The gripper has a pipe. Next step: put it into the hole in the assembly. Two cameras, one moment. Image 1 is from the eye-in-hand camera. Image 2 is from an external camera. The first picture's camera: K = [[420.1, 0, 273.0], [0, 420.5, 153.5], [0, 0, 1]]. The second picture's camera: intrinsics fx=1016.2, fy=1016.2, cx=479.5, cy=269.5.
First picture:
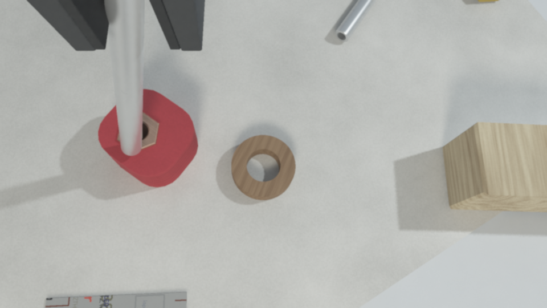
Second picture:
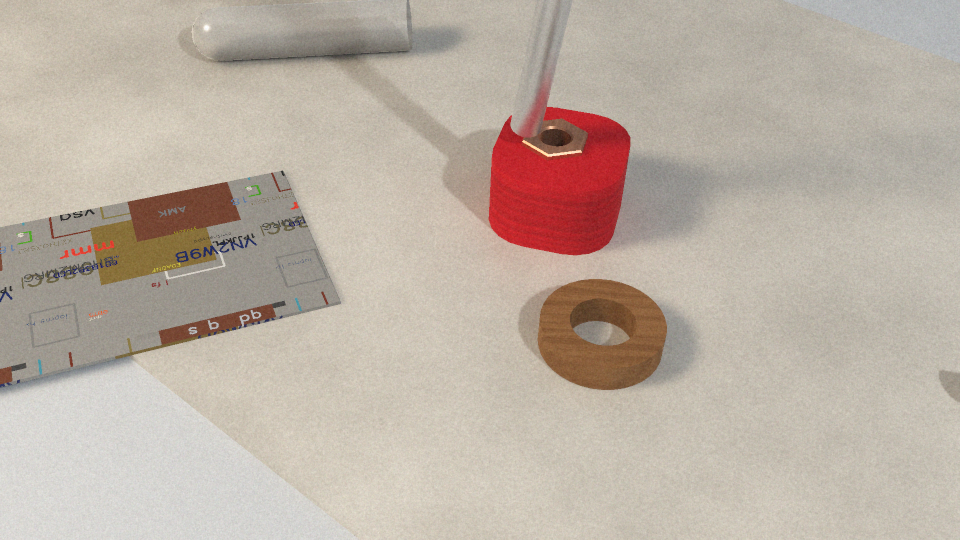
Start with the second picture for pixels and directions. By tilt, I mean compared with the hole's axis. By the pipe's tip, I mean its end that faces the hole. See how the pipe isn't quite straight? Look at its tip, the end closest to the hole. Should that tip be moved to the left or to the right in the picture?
Right
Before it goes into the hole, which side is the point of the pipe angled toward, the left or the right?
It's angled toward the left.
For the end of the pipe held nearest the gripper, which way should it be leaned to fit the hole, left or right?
left
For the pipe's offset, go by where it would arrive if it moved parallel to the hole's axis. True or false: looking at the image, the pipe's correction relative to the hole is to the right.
True
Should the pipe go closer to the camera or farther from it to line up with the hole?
Farther
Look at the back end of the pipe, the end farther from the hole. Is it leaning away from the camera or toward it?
Toward it
